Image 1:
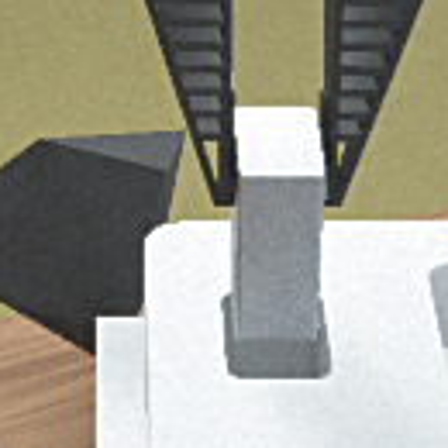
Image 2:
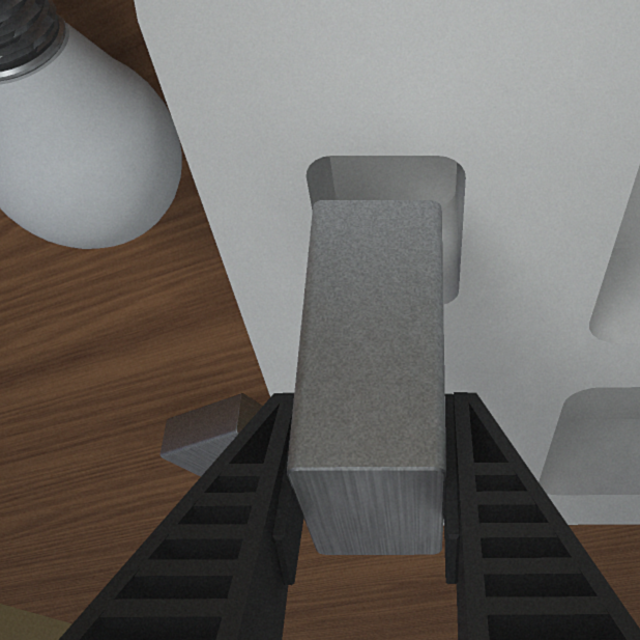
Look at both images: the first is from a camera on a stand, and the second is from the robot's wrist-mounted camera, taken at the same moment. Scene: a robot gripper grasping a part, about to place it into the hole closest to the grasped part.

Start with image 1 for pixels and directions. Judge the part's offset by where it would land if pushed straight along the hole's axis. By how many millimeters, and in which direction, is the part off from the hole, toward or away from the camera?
2 mm away from the camera

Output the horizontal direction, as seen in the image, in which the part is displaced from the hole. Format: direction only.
left
